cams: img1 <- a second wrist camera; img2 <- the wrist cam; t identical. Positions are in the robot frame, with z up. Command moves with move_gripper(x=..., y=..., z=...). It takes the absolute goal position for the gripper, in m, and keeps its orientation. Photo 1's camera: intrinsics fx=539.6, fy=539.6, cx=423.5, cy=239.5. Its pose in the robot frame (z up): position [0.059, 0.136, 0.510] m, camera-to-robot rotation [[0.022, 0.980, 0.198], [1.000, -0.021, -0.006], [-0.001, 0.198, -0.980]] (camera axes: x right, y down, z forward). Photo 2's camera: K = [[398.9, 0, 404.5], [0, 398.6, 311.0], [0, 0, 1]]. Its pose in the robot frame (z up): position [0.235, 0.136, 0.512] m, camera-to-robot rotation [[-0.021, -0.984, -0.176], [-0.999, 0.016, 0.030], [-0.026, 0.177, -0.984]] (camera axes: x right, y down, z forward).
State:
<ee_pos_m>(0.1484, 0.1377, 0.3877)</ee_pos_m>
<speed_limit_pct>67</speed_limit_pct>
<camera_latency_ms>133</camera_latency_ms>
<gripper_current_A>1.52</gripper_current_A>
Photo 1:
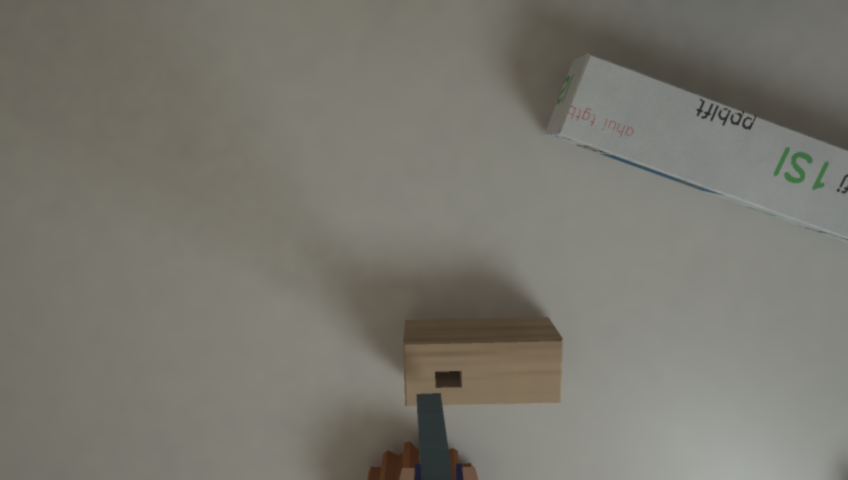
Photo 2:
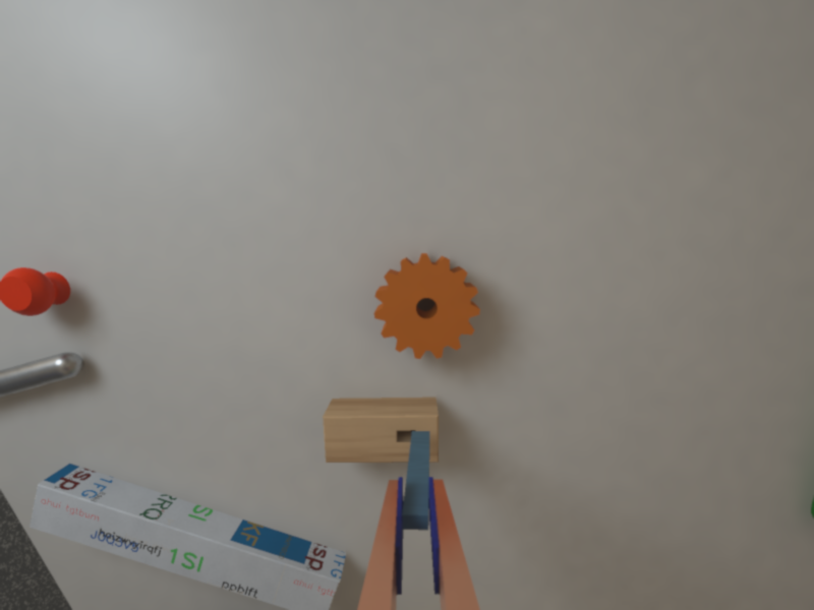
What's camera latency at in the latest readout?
133 ms
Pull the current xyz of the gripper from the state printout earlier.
(0.1484, 0.1377, 0.3877)
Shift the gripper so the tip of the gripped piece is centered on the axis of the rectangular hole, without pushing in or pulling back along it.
move_gripper(x=0.1447, y=0.1447, z=0.3877)
